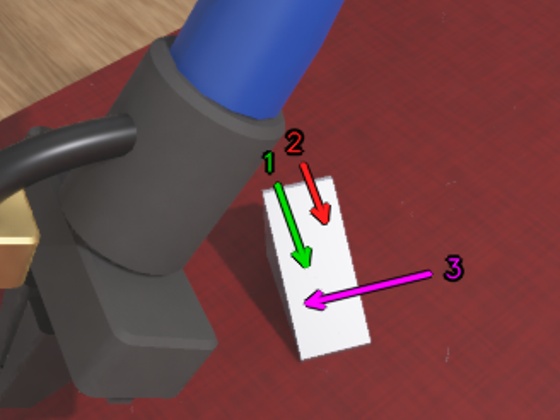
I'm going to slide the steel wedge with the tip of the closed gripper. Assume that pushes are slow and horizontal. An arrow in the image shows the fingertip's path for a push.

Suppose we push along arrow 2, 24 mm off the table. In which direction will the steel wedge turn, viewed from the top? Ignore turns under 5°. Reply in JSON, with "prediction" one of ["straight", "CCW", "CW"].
{"prediction": "CW"}
